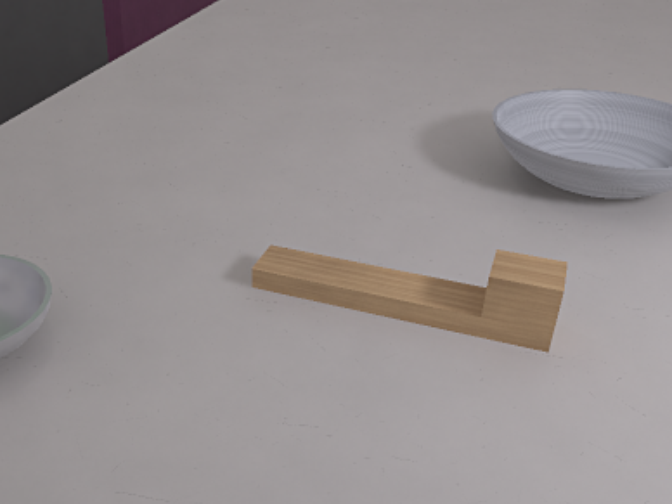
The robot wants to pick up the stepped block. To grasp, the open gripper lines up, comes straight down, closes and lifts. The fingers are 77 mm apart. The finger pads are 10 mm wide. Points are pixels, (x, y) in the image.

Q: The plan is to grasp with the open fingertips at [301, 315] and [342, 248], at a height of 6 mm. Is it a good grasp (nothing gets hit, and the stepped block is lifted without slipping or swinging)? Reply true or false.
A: true
